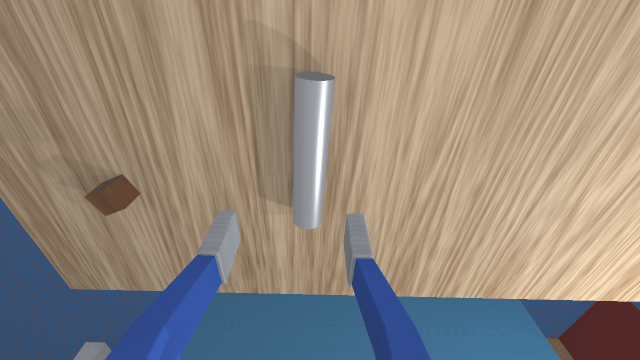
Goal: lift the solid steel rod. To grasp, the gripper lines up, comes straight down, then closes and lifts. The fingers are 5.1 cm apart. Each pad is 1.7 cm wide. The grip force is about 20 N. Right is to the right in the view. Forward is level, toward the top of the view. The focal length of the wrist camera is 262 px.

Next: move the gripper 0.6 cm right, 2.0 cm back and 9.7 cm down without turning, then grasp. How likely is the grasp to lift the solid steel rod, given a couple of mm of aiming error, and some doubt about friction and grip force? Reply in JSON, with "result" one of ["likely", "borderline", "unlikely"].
{"result": "unlikely"}

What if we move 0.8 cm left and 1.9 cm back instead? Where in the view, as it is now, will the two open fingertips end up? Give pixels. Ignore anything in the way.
[228, 254] and [327, 255]
